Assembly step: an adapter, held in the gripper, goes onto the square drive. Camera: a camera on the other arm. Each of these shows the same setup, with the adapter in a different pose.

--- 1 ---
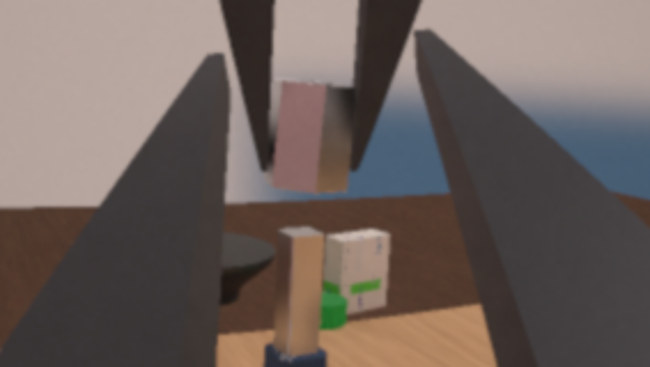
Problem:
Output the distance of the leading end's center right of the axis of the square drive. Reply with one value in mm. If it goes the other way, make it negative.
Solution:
0.5
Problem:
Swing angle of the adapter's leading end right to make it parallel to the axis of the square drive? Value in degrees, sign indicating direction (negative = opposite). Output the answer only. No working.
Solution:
3
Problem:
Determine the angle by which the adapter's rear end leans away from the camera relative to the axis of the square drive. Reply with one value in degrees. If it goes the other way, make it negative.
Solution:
0
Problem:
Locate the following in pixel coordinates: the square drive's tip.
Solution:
[301, 231]
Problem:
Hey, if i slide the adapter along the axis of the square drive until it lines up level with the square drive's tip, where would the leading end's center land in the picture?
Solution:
[302, 236]
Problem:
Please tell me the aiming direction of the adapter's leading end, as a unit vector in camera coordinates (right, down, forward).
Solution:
[-0.10, 0.99, 0.03]

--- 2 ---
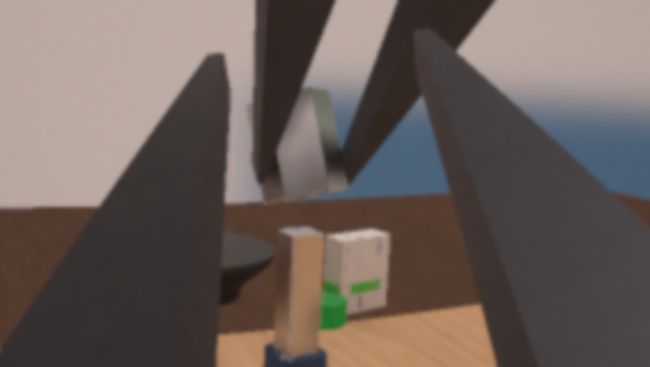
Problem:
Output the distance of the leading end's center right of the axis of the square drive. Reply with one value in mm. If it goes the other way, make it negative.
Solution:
1.2
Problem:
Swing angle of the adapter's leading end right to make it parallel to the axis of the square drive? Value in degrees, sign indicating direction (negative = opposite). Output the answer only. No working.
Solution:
-13
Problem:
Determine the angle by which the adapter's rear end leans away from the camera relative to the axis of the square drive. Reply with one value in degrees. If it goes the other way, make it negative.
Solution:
13
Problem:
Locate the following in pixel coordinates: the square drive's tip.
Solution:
[301, 231]
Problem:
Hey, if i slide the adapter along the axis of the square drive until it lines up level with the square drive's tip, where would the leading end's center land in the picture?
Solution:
[304, 233]
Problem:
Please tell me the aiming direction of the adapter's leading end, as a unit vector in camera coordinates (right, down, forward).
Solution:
[0.18, 0.96, -0.19]

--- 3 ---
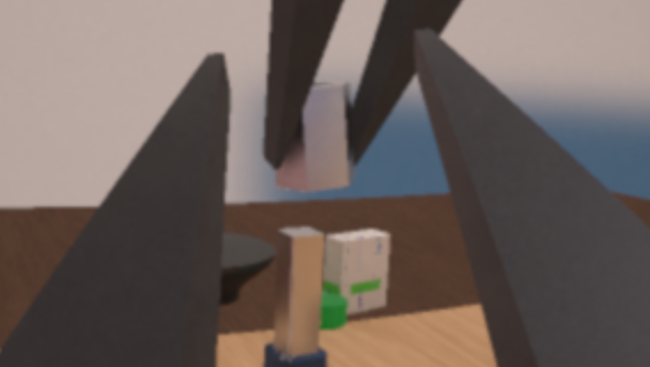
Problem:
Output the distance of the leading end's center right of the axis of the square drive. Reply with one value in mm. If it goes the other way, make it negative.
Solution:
4.6
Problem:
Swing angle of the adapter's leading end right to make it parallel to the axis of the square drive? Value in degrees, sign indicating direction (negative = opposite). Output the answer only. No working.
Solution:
-6
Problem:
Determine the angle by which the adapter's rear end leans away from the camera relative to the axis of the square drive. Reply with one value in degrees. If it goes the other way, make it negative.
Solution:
-4
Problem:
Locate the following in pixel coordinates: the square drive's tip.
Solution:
[301, 231]
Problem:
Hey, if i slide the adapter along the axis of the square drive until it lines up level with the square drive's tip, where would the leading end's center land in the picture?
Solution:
[314, 228]
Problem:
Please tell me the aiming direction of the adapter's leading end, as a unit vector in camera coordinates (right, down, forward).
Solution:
[0.07, 0.99, 0.10]

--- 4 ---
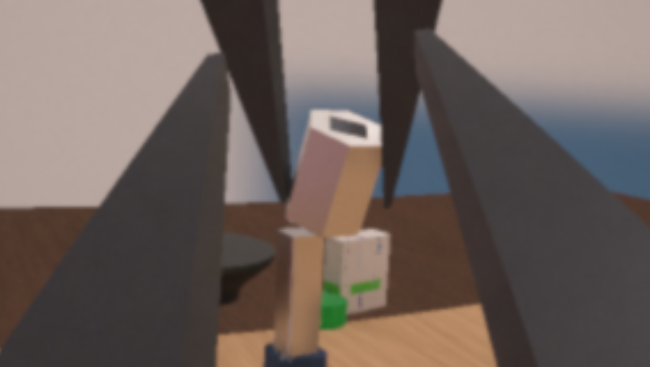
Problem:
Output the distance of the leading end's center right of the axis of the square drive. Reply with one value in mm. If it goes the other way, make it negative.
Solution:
7.1
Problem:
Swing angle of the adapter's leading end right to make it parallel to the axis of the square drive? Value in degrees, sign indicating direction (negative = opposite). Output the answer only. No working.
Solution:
12
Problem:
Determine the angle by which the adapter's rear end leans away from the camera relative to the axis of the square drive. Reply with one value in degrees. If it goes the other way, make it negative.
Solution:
-17
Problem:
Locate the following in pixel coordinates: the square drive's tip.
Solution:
[301, 231]
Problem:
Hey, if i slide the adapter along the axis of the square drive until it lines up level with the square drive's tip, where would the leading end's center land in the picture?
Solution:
[321, 233]
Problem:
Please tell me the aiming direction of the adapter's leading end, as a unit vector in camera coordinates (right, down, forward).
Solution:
[-0.24, 0.91, 0.33]

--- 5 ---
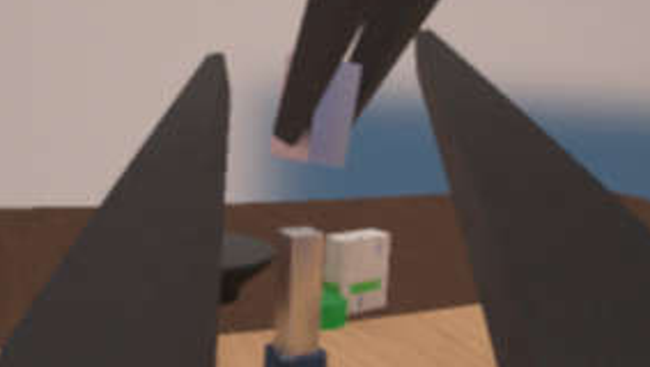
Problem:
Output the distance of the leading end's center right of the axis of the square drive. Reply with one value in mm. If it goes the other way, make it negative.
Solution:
1.0
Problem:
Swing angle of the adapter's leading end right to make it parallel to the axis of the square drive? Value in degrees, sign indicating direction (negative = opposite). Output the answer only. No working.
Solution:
8
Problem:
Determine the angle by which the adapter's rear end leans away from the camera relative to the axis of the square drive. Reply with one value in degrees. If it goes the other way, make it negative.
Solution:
4
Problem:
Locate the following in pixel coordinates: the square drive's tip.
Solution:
[301, 231]
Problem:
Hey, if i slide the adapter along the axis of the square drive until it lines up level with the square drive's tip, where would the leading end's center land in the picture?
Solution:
[303, 231]
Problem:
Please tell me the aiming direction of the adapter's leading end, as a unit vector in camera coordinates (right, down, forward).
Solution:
[-0.17, 0.98, -0.03]

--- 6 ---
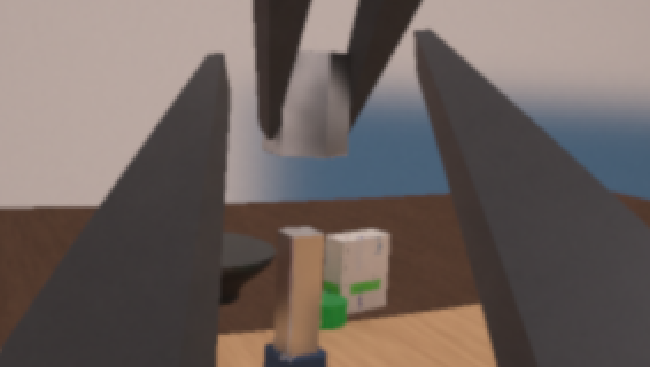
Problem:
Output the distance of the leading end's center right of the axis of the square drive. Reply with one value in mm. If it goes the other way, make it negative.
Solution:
0.0
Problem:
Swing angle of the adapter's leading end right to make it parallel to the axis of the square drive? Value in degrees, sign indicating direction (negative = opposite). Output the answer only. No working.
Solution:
0
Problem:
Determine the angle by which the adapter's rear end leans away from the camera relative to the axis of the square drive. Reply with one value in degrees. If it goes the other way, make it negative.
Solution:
0
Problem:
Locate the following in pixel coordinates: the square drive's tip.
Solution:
[301, 231]
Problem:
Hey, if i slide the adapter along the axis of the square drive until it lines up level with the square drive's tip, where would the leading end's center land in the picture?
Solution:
[301, 231]
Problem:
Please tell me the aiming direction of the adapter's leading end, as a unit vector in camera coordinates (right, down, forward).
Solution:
[-0.04, 1.00, 0.04]

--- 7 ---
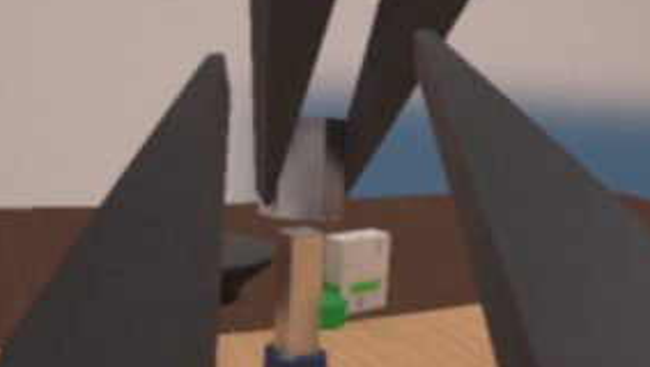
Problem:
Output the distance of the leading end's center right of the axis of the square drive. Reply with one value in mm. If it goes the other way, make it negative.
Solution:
-0.6
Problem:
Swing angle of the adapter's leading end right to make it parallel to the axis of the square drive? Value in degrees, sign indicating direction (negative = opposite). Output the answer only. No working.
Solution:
0
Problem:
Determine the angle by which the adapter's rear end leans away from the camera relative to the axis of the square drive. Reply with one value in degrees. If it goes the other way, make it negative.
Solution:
7
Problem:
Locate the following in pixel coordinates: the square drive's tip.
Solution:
[301, 231]
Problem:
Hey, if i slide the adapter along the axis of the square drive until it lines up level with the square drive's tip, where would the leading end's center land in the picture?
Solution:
[299, 229]
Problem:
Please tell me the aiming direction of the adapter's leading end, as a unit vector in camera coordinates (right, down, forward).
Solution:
[-0.05, 1.00, -0.09]

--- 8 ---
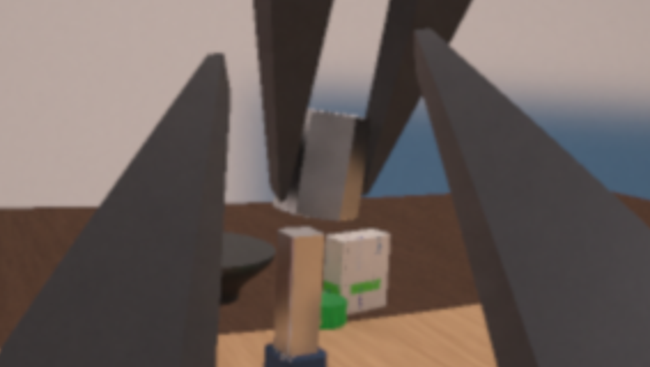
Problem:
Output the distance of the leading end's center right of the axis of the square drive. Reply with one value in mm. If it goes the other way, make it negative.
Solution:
4.6
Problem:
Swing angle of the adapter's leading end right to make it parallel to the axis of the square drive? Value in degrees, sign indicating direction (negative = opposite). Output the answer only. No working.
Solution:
6
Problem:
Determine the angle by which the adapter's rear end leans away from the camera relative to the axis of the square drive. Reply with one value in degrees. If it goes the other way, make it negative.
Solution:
3
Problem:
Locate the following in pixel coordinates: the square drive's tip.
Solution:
[301, 231]
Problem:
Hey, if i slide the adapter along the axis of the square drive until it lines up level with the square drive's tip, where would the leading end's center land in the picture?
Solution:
[314, 233]
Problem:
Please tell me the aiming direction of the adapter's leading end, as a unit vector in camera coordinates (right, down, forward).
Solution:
[-0.15, 0.99, -0.01]
